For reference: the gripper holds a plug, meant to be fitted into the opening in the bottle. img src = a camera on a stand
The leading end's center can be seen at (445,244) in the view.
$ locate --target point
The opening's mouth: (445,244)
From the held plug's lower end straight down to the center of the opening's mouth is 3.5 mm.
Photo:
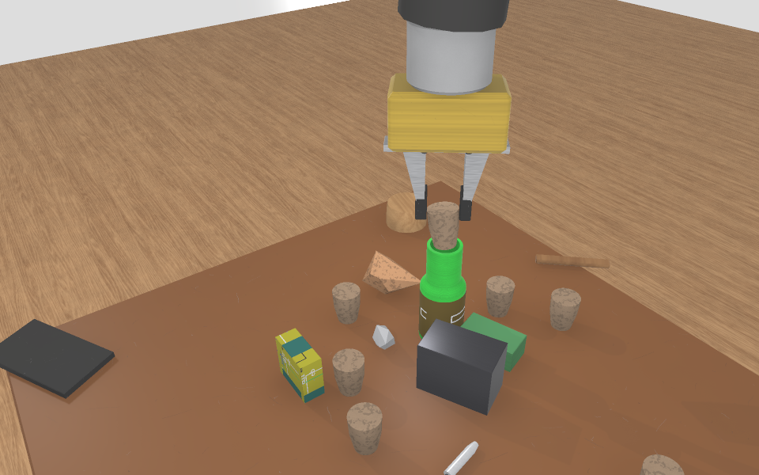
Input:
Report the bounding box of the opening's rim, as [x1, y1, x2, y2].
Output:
[430, 235, 460, 253]
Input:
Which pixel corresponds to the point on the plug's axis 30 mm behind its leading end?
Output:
(443,213)
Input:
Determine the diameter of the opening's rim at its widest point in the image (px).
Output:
30 px
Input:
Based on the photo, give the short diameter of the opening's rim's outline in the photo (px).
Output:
17 px
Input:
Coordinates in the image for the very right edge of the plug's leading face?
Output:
(456,244)
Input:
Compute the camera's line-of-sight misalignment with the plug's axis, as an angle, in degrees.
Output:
61 degrees
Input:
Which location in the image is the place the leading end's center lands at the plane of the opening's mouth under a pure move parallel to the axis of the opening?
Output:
(444,247)
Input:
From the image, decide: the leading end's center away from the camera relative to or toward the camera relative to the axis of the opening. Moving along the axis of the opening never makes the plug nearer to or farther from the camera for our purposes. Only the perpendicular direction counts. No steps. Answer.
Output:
Toward
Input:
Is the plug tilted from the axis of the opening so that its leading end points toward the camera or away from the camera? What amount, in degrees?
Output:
Toward, 6 degrees
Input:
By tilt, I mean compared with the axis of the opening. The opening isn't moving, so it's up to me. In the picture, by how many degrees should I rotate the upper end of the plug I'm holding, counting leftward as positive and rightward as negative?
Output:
-6°
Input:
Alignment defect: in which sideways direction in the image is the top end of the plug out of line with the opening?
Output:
Left
